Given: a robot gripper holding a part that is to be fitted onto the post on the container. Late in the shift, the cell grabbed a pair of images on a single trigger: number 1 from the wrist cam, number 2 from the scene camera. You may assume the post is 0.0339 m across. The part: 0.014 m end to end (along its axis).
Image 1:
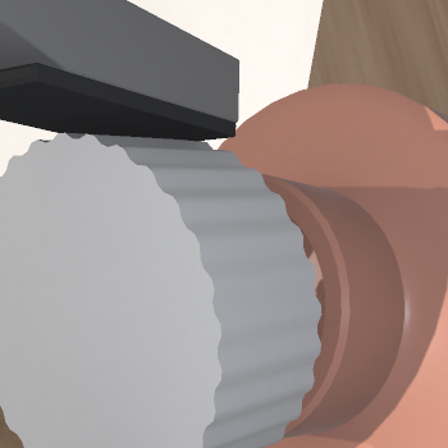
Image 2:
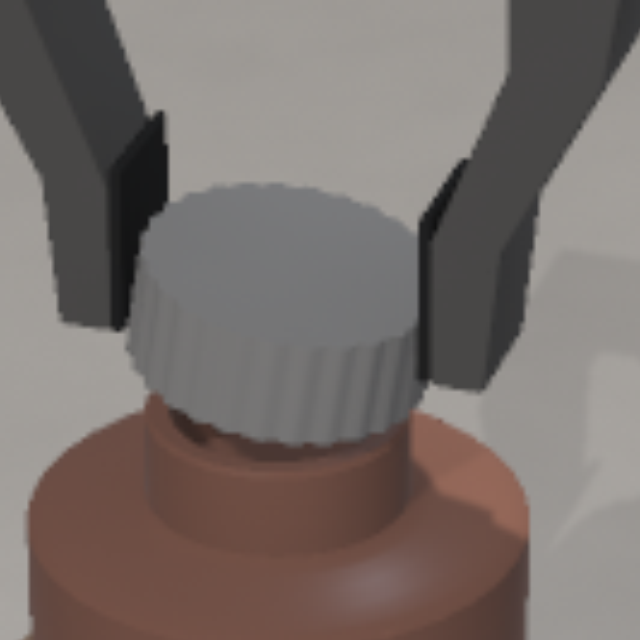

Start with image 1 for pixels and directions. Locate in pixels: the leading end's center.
(192, 306)
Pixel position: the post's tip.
(236, 307)
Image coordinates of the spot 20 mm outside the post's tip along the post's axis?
(92, 303)
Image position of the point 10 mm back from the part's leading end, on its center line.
(118, 318)
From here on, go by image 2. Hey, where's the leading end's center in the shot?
(277, 358)
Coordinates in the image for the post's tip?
(277, 405)
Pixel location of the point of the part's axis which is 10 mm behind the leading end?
(288, 291)
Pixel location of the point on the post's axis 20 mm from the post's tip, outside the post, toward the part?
(277, 266)
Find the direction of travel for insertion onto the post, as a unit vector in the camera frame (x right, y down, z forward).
[0.01, 0.84, 0.54]
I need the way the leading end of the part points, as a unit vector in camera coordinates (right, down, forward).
[-0.14, 0.80, 0.58]
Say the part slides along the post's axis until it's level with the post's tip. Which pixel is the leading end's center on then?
(277, 406)
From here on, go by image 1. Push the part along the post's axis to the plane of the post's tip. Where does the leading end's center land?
(235, 307)
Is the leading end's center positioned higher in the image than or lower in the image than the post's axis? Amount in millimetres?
0.0 mm
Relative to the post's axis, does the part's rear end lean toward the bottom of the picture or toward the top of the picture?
down
